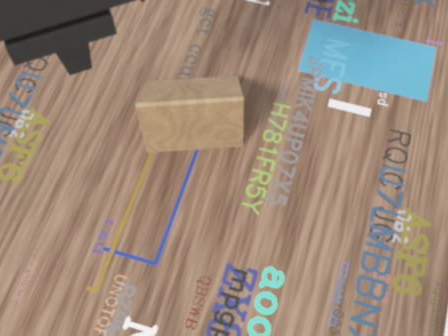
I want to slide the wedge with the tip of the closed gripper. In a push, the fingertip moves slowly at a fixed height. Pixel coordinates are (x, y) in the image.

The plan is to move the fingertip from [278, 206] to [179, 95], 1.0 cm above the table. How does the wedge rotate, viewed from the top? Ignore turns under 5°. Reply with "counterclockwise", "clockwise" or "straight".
counterclockwise
